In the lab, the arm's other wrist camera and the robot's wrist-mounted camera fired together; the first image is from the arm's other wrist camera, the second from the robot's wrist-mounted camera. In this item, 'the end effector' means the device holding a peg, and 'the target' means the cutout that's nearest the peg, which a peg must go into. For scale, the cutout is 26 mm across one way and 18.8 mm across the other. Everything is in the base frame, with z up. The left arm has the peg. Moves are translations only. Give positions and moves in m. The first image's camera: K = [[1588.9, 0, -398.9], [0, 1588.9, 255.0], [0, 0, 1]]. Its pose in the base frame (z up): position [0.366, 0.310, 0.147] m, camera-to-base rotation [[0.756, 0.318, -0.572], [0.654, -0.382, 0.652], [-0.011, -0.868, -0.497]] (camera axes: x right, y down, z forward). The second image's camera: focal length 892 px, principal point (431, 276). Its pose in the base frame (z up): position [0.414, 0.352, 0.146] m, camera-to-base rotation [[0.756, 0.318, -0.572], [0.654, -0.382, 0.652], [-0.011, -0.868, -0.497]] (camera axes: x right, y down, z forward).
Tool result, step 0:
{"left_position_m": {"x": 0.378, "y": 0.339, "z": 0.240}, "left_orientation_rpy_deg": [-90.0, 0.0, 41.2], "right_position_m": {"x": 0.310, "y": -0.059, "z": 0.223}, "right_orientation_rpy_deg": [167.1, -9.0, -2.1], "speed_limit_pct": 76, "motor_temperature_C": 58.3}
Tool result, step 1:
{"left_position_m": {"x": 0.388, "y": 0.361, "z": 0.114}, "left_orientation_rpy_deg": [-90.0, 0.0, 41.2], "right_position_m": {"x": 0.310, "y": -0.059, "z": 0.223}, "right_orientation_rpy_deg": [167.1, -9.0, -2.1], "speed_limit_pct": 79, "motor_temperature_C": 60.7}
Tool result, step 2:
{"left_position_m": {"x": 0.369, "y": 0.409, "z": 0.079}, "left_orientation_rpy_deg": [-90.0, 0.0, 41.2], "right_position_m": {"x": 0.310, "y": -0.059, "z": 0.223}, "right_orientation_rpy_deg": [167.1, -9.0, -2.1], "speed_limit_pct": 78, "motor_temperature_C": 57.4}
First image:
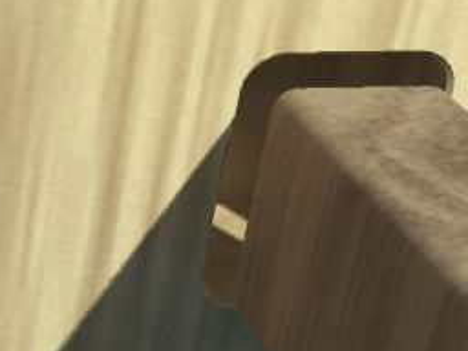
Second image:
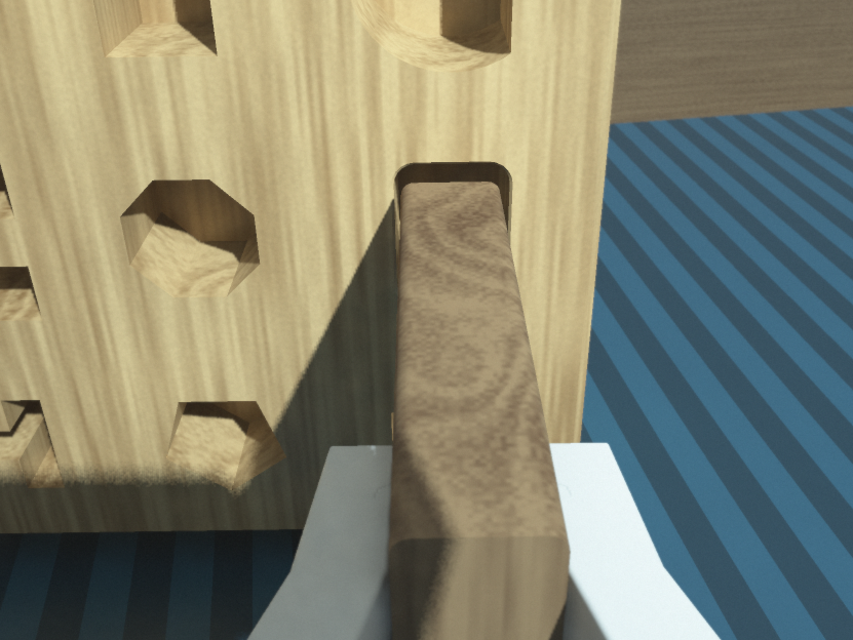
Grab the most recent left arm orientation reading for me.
[-90.0, 0.0, 41.2]

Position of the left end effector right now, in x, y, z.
{"x": 0.369, "y": 0.409, "z": 0.079}

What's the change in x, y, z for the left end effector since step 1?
{"x": -0.019, "y": 0.048, "z": -0.035}
